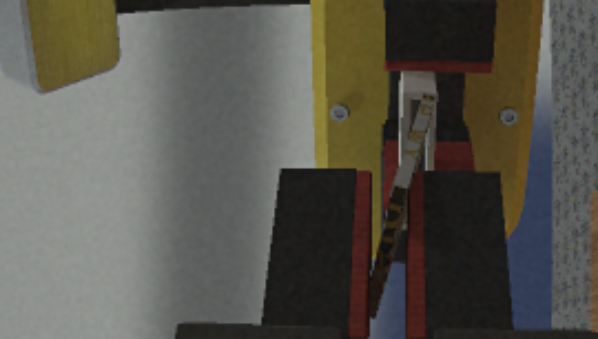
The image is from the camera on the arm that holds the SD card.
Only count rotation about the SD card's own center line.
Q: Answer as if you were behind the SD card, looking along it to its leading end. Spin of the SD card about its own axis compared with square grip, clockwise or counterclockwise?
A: clockwise
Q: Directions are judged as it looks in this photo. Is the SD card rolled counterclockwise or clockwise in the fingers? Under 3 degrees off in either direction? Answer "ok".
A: clockwise
